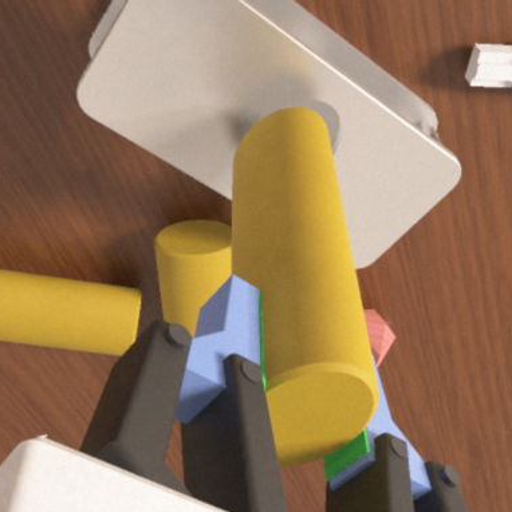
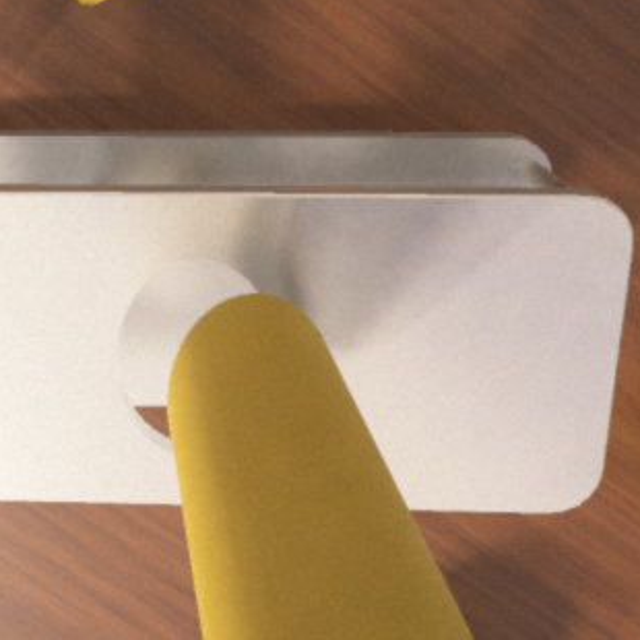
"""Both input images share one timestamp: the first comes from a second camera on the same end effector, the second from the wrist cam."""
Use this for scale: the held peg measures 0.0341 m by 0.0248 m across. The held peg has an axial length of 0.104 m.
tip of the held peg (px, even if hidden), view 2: (249, 395)
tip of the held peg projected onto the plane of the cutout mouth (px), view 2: (242, 361)
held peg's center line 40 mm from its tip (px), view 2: (304, 568)

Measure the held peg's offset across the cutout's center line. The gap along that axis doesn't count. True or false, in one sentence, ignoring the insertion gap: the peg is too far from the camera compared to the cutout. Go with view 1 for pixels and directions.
False, it is not too far from the camera.

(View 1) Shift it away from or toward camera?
Away
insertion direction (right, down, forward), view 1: [-0.04, -0.69, 0.72]
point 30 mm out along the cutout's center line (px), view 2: (209, 464)
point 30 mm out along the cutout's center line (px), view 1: (304, 201)
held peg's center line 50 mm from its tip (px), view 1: (288, 254)
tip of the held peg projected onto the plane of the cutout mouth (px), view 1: (276, 135)
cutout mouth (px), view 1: (294, 147)

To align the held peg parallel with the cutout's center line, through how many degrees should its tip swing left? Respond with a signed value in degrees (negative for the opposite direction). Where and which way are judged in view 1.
1.8

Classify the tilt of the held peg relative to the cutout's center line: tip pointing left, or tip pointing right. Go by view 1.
right
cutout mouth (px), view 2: (196, 360)

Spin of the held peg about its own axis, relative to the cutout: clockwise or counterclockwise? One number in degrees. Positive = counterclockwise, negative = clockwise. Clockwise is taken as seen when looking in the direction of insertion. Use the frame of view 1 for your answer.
-0.4

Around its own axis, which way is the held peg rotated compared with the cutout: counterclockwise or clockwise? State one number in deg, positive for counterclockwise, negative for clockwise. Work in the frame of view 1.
-0.4
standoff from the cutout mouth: 11.1 mm
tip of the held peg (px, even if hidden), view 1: (279, 153)
